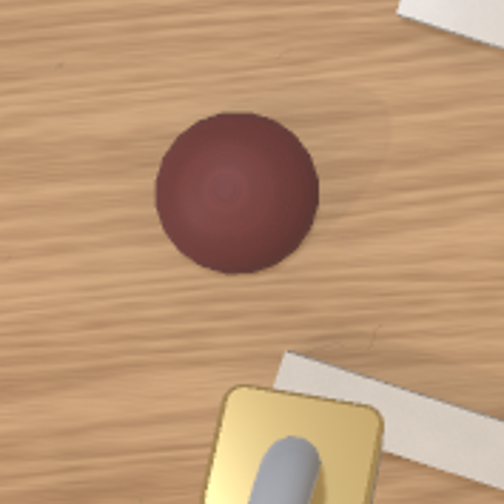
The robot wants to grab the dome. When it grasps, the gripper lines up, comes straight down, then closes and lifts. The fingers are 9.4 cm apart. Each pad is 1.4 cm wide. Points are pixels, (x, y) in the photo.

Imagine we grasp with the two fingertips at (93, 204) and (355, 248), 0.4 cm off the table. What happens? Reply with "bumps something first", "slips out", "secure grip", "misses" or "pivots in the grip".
secure grip
